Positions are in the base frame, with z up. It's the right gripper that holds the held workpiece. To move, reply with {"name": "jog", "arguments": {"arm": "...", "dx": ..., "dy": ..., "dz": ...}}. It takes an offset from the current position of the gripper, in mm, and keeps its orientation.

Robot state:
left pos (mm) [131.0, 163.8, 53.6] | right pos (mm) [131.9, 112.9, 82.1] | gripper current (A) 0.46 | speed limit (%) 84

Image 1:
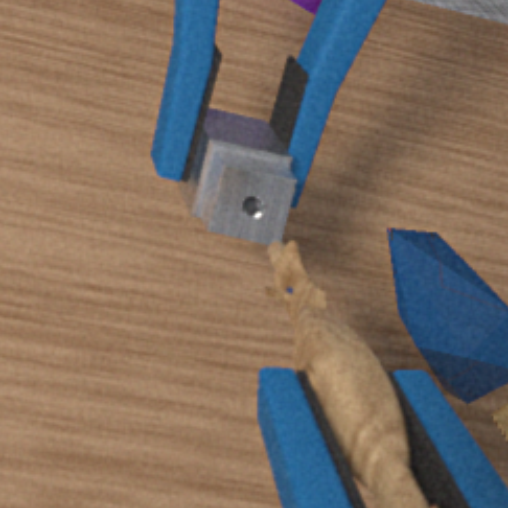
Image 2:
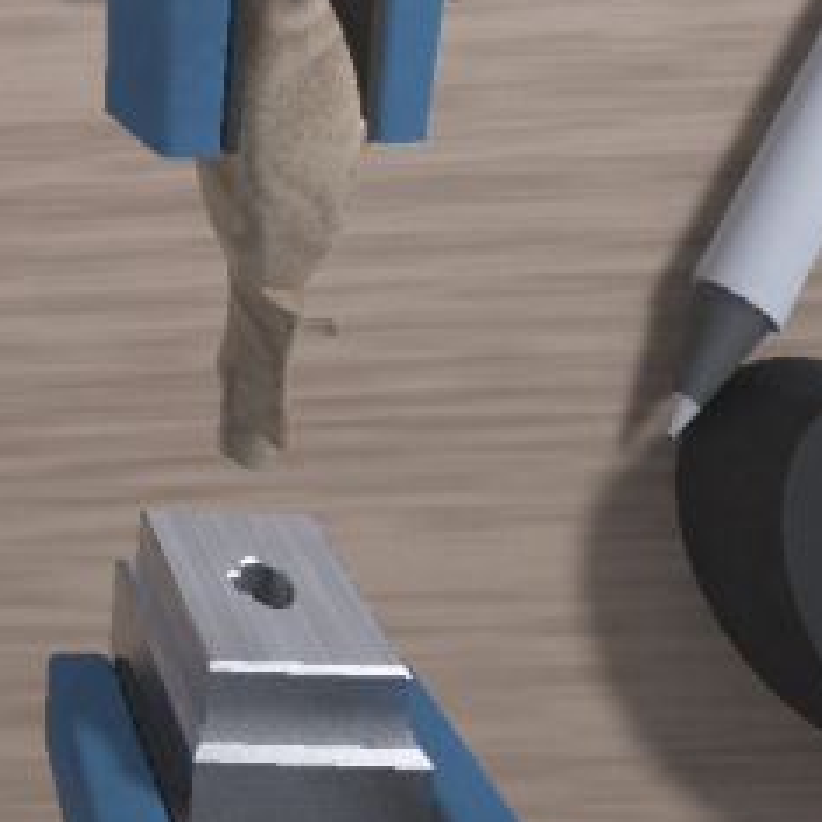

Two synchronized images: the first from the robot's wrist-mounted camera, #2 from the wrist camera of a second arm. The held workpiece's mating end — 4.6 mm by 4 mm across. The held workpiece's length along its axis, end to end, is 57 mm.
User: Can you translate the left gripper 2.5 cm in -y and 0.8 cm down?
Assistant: {"name": "jog", "arguments": {"arm": "left", "dx": 0.0, "dy": -25.0, "dz": -8.0}}

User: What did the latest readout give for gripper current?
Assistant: 0.46 A
